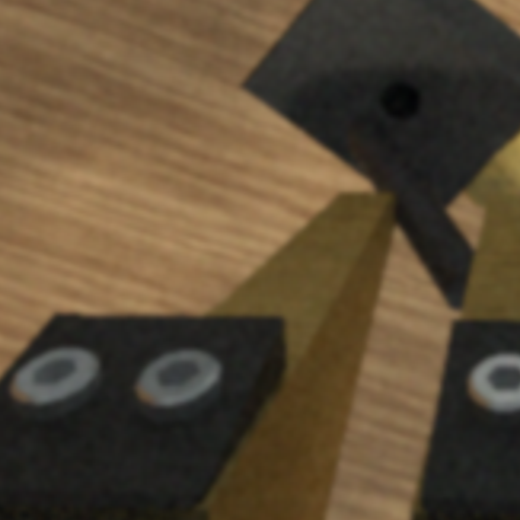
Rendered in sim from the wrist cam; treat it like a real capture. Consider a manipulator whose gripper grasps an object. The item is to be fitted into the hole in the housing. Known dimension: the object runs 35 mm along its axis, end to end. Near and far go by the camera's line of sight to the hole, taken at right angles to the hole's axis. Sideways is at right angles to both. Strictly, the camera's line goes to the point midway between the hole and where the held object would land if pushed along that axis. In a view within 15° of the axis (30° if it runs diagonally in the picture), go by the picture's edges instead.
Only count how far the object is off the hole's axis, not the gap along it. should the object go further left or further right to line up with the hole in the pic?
further right
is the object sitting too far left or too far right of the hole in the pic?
too far left
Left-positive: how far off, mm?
4.0 mm
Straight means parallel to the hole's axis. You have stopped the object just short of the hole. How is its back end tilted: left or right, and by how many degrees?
Right, 33°
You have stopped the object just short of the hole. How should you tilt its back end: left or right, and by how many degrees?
Left, 33°
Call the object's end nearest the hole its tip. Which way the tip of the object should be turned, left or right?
It should be turned to the right.
